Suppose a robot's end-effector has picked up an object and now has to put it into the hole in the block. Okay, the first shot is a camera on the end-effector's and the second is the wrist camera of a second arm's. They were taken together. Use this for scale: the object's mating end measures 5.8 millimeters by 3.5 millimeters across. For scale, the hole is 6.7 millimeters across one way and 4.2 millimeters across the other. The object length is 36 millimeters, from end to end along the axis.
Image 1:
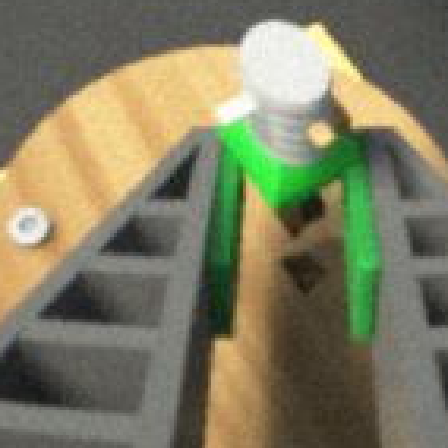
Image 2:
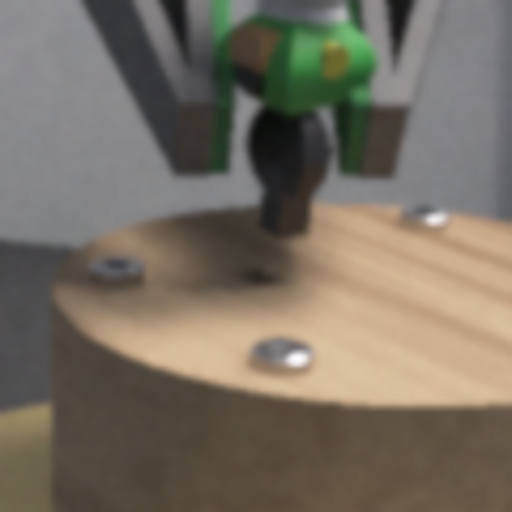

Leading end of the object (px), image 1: (292, 219)
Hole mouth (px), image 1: (303, 269)
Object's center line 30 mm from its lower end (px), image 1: (286, 96)
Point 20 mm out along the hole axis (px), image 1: (305, 212)
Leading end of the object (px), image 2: (280, 232)
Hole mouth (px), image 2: (260, 277)
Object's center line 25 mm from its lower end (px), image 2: (299, 10)
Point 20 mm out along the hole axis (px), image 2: (269, 110)
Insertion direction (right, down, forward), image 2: [0.00, 0.92, 0.39]
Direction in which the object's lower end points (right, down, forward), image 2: [-0.02, 0.91, 0.42]
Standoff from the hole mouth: 7.1 mm
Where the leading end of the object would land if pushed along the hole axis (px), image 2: (277, 291)
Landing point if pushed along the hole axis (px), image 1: (292, 238)
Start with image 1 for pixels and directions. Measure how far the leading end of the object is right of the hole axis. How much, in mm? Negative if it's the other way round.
-1.6
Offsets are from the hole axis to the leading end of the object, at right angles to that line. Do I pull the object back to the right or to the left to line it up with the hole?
right
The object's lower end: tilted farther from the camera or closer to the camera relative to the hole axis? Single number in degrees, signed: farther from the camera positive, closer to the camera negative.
-2
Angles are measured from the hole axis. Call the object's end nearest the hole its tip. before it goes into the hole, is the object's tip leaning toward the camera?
yes
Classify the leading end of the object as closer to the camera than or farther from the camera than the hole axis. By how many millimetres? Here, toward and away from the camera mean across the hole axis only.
Farther, 4.8 mm
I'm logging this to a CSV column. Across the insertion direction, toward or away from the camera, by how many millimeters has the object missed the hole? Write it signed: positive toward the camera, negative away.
-4.8
